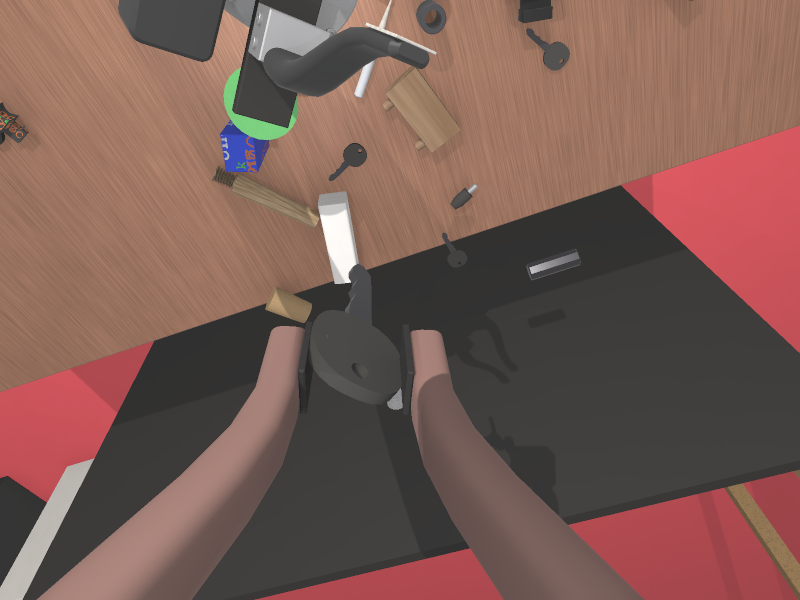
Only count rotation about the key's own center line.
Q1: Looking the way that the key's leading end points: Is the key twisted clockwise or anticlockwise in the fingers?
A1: Clockwise
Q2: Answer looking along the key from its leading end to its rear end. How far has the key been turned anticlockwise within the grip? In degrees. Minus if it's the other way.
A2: 31
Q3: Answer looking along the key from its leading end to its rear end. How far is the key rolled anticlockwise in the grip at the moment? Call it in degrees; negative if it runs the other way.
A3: 31
